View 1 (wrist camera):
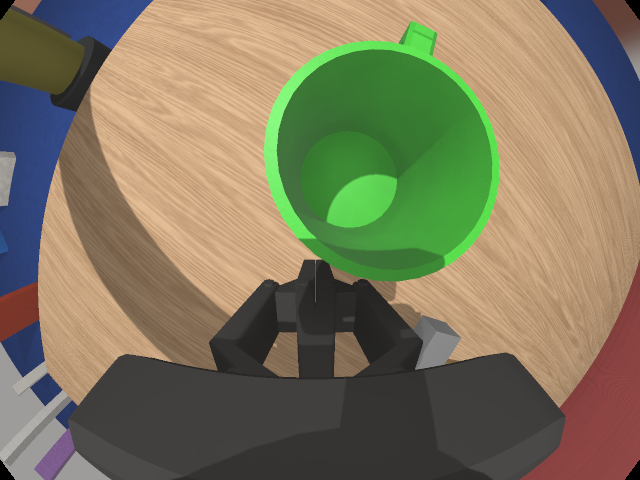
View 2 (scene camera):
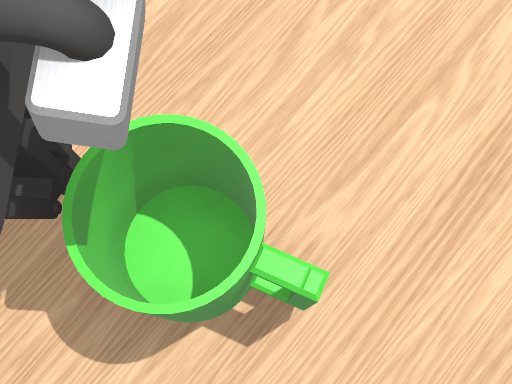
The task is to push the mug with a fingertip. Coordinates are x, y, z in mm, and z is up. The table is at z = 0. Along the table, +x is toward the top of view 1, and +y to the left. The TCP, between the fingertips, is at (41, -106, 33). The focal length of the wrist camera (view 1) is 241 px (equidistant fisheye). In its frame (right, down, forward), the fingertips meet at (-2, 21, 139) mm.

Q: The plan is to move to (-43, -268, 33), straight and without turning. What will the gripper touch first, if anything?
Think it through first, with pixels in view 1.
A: Path of the gripper's tip: (315, 276) to (498, 356)
Height above the table: 33 mm to 33 mm
Nothing is in the way.
Answer: Nothing

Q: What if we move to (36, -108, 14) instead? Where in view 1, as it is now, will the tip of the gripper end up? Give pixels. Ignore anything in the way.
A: (319, 275)

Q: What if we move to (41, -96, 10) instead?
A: (300, 265)

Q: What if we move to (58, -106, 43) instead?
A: (315, 252)

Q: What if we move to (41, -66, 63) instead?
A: (232, 295)

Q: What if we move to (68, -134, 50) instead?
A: (370, 235)

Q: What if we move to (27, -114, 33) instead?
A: (328, 299)
